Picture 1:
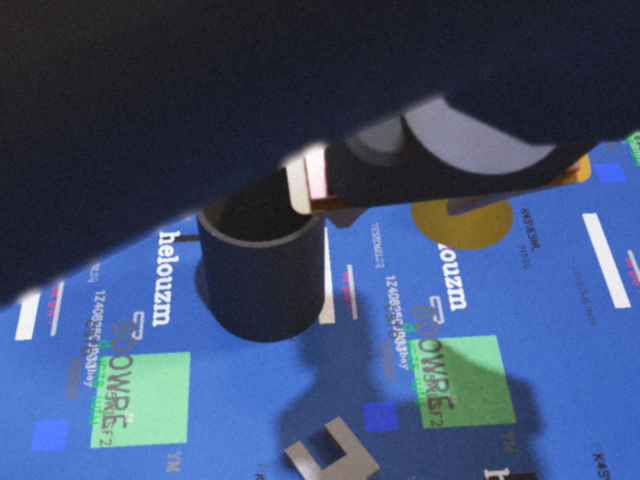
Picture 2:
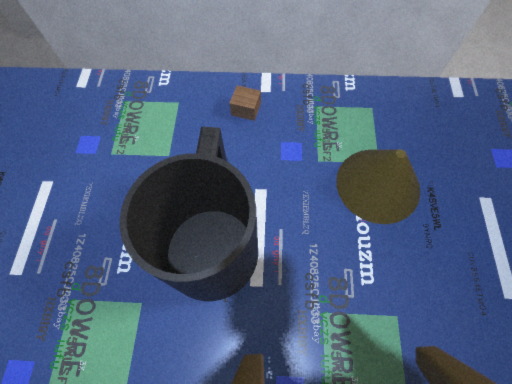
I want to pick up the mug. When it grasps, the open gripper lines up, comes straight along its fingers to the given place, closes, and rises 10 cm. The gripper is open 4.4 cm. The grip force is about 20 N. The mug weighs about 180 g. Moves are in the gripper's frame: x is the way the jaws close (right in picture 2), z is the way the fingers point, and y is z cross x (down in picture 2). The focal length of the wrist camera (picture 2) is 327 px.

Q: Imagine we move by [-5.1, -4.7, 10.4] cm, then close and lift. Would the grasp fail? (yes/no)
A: yes

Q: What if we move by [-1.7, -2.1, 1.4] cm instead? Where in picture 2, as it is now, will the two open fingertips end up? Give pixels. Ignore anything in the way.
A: [206, 277] and [341, 271]

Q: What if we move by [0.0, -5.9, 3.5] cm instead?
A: [254, 159] and [370, 153]

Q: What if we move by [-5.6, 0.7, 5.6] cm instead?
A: [139, 308] and [234, 304]

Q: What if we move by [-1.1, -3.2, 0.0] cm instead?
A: [220, 255] and [377, 248]

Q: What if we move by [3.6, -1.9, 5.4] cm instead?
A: [339, 243] and [437, 239]

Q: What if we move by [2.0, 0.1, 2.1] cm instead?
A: [319, 326] and [443, 321]
